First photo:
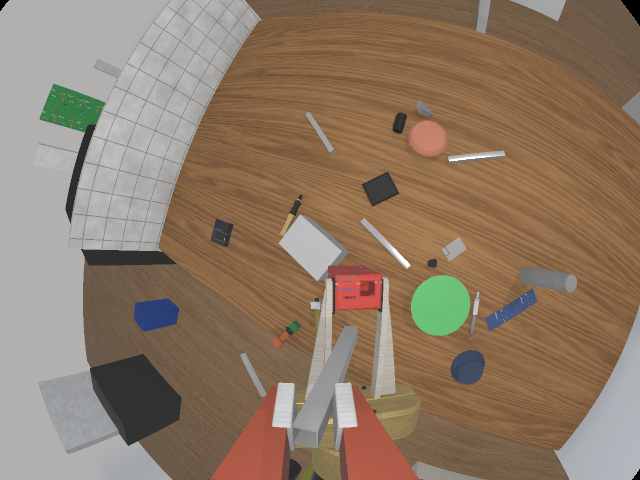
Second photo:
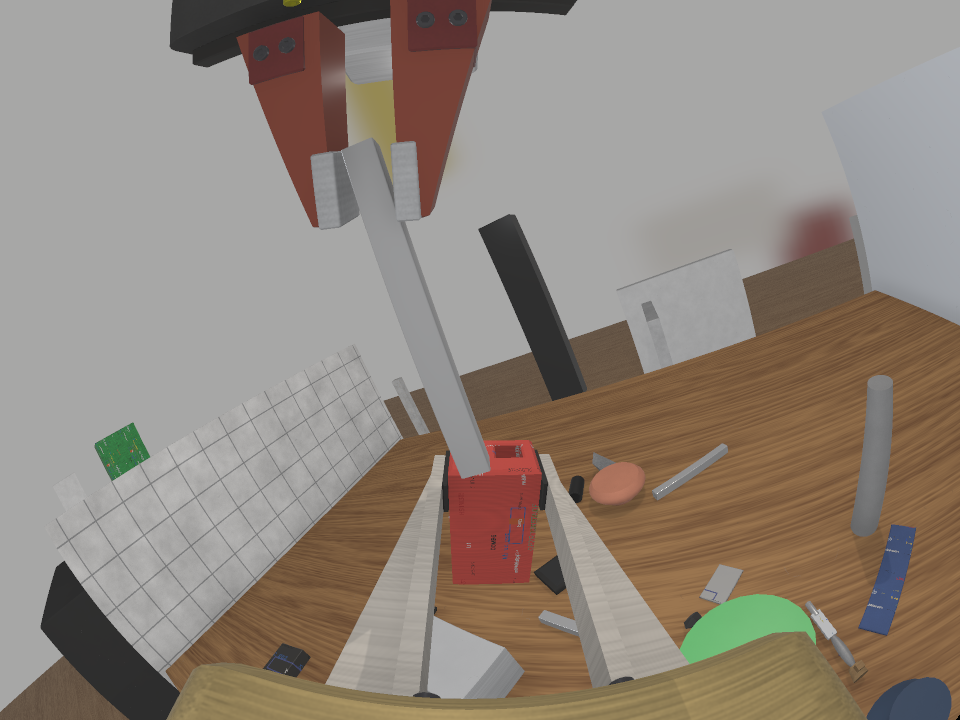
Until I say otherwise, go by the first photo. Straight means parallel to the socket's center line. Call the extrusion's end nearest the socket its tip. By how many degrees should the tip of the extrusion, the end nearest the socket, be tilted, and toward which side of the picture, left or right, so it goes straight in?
19° to the left
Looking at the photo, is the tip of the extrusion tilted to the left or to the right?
To the right.
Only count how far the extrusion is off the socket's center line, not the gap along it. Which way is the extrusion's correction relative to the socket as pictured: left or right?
Right
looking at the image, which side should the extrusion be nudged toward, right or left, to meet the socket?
right
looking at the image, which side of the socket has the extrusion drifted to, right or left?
left
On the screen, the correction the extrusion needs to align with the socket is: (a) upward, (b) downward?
(a) upward
